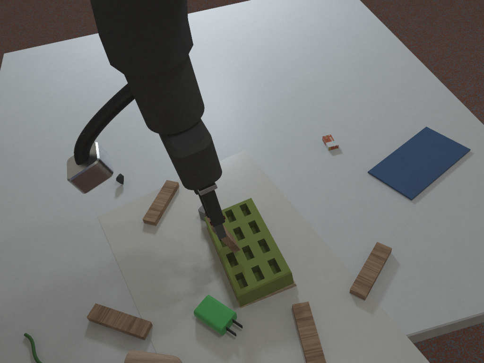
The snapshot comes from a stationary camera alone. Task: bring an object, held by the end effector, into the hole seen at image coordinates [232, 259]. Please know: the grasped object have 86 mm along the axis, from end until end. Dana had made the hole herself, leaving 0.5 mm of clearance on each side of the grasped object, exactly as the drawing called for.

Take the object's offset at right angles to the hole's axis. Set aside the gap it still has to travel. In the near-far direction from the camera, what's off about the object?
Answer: It's too far from the camera.
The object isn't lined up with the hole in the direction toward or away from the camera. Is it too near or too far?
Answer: Too far
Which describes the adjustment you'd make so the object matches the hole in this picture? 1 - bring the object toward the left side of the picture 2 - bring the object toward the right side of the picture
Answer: 1
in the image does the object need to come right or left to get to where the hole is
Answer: left
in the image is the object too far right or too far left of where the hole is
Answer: too far right
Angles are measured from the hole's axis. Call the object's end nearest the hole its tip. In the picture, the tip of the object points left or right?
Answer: right
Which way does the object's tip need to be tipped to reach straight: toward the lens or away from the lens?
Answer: Toward the lens, by 12°.
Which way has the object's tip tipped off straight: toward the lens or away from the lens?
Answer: Away from the lens, by 12°.
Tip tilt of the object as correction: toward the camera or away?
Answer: As correction, the tip should be tilted 12° toward the camera.
